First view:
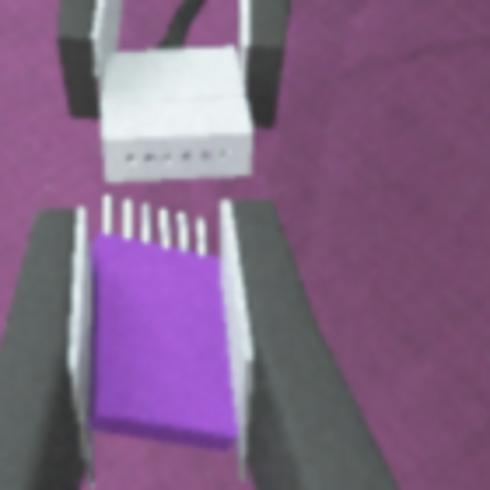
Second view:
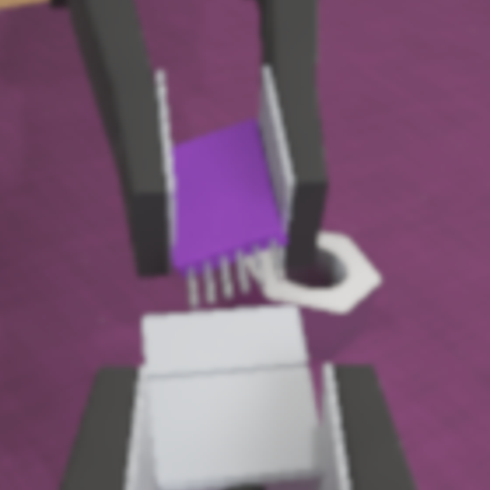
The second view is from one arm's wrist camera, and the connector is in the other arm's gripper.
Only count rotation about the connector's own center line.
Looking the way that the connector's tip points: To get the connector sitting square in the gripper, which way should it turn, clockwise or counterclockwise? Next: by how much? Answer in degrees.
counterclockwise, 22°
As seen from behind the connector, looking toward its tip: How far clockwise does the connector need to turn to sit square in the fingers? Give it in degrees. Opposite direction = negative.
-22
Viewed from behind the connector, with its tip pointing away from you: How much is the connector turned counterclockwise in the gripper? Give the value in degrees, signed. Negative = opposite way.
-22
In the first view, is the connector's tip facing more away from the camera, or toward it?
away
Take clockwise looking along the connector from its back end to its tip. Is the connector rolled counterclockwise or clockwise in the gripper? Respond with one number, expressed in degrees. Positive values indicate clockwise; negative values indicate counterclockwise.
22
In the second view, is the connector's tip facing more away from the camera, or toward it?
toward
